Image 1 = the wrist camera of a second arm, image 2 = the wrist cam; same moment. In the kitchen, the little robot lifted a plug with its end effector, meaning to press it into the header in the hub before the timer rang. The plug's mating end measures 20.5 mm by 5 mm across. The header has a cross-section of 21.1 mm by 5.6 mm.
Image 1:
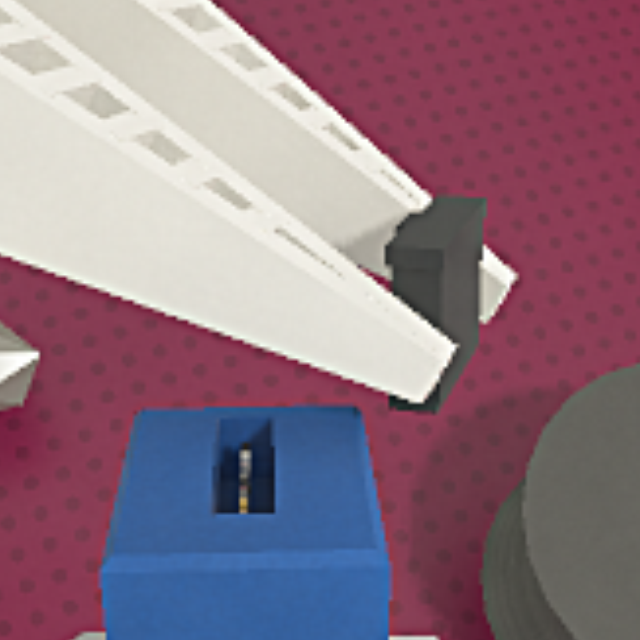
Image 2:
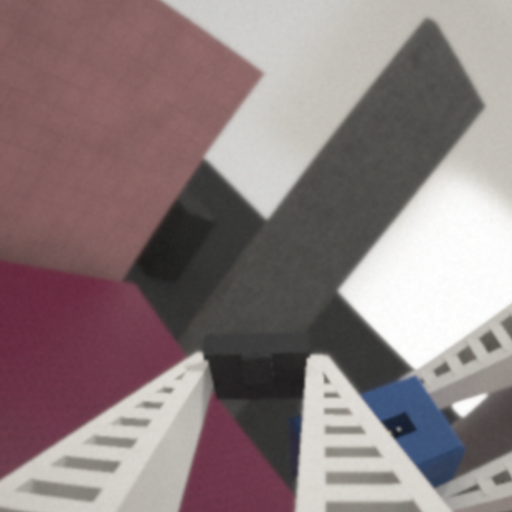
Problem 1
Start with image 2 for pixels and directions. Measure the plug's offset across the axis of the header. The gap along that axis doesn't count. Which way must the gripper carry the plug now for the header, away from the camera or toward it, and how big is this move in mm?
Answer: Toward the camera, 11.5 mm.
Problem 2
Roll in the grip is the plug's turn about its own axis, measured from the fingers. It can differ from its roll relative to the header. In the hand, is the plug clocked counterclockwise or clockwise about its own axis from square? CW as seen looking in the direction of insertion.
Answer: Counterclockwise
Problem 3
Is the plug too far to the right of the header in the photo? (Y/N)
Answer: N
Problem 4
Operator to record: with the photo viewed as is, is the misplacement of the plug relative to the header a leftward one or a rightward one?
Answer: Leftward
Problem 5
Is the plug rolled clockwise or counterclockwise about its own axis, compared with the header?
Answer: Clockwise
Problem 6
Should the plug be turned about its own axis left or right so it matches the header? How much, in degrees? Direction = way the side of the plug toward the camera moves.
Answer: Right, 20 degrees
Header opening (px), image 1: [243, 461]
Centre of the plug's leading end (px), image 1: [436, 376]
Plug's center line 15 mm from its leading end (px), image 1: [440, 236]
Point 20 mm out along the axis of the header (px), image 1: [237, 247]
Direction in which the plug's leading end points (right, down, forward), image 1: [-0.01, 0.93, 0.37]
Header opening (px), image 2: [369, 437]
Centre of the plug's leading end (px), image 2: [261, 391]
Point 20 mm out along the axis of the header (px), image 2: [377, 382]
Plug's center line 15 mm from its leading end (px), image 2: [257, 348]
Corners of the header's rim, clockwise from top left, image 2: [319, 443], [405, 411], [417, 430], [329, 463]
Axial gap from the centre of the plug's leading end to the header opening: 1.1 mm
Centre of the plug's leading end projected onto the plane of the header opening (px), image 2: [262, 393]
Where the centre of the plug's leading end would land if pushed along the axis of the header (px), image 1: [436, 386]
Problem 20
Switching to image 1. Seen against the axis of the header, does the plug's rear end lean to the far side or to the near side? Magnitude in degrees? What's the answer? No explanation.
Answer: 0 degrees
